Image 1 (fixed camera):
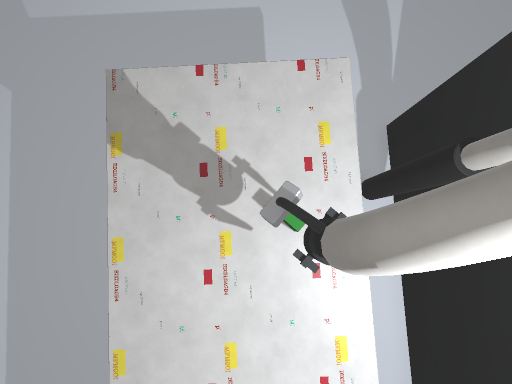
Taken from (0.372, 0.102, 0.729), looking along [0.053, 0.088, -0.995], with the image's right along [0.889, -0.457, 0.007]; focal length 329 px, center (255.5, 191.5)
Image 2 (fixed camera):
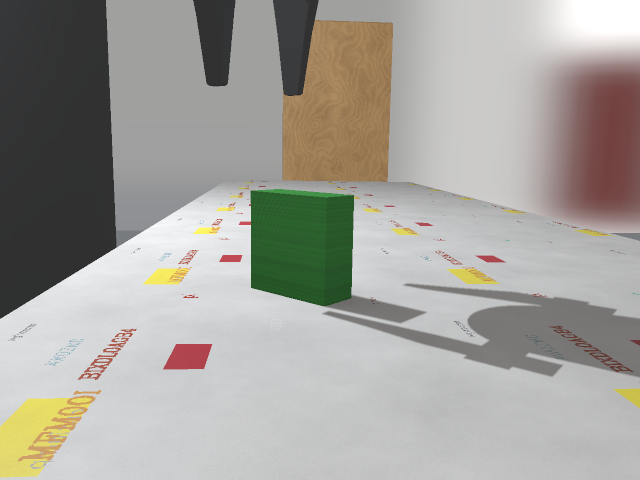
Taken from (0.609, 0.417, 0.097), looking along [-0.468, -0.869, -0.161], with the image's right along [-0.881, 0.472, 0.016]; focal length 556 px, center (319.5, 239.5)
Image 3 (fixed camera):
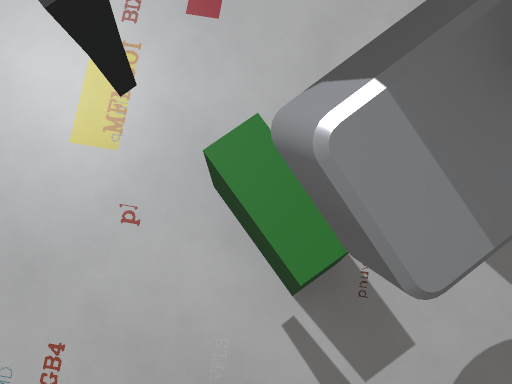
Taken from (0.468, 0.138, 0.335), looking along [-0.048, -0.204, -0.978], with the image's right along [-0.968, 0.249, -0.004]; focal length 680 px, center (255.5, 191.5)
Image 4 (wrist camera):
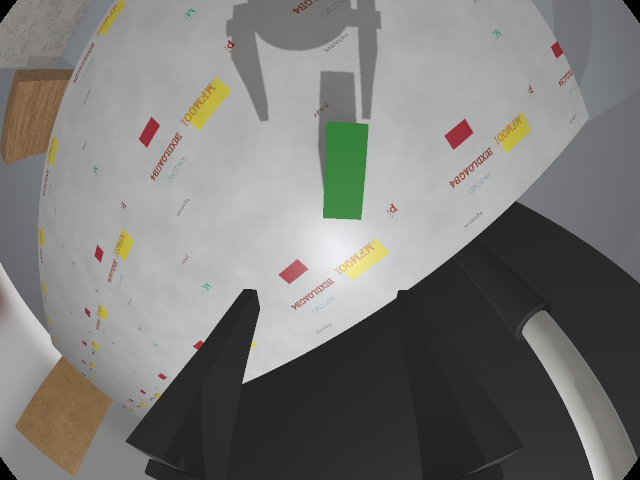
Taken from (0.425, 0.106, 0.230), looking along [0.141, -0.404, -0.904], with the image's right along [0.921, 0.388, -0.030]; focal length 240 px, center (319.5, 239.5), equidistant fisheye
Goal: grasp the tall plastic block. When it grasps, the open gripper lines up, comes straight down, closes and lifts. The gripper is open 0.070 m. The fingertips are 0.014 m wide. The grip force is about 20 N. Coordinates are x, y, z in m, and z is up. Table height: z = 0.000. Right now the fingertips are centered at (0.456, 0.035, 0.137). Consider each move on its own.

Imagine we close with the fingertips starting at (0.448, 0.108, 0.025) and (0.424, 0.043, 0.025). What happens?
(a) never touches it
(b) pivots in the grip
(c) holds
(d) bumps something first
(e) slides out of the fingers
d

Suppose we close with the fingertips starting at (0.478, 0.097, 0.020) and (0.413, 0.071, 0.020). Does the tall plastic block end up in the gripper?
Yes.

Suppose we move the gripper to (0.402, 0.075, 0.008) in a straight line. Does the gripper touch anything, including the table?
Yes

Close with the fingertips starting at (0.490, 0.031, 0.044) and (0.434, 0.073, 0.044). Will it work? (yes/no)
no

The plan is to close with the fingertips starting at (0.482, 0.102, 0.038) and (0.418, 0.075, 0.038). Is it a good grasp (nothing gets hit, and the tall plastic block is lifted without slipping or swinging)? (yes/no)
yes

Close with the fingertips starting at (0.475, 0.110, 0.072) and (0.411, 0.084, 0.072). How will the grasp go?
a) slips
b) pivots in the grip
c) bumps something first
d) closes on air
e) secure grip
d

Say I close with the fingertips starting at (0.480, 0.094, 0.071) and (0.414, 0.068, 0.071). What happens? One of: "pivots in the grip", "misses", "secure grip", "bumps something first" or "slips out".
misses

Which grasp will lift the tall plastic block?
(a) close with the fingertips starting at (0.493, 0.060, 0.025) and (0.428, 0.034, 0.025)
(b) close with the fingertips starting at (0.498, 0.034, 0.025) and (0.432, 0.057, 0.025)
(a)
